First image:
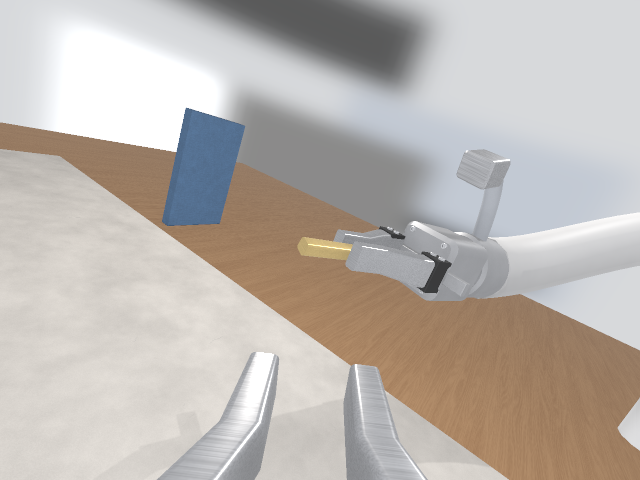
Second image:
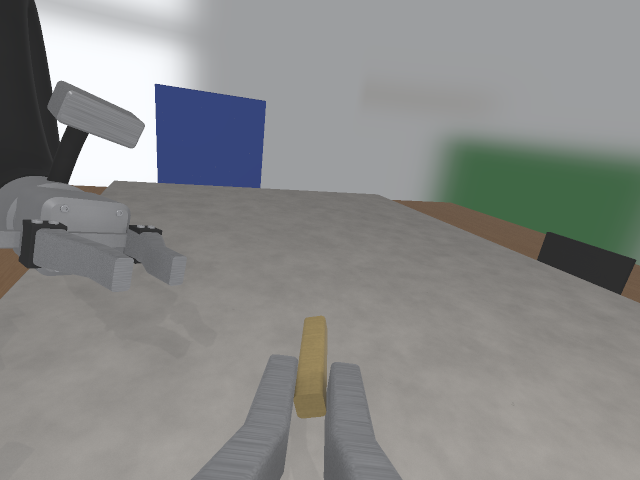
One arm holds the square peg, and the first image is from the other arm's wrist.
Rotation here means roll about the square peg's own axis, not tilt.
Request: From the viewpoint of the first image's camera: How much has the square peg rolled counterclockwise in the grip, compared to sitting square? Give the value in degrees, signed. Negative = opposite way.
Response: -16.4

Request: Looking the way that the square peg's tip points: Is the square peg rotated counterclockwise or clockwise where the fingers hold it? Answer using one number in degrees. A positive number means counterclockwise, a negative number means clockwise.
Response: 16.4

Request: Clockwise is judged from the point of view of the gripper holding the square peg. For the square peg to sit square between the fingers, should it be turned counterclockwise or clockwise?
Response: Clockwise

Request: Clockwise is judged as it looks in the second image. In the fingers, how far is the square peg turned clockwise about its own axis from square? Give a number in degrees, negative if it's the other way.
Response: -16.4

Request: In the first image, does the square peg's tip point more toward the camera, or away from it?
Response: Toward

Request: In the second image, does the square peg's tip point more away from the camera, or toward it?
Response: Away
